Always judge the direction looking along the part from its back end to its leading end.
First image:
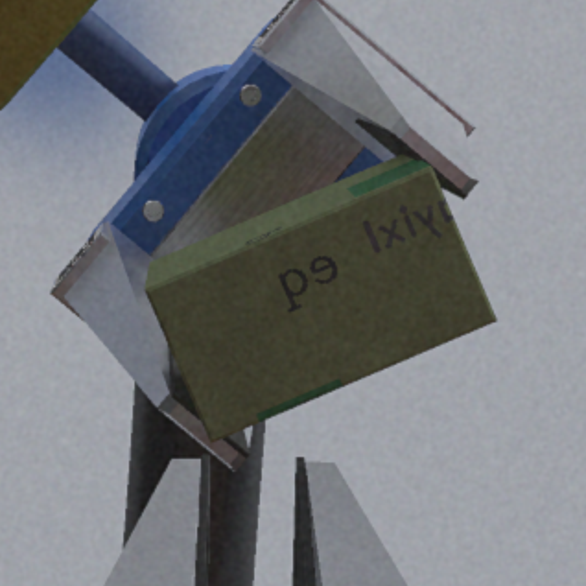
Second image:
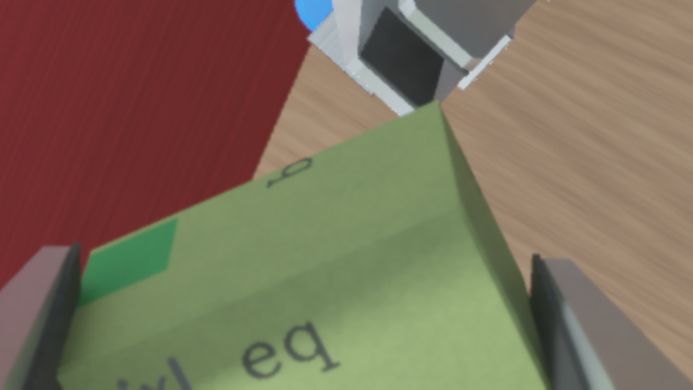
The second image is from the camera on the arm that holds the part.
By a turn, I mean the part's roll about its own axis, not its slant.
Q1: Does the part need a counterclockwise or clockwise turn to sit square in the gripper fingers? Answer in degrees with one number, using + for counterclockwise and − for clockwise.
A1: -27
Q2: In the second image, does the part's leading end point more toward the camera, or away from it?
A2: away
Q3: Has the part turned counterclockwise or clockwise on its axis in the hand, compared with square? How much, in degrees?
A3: 27° counterclockwise
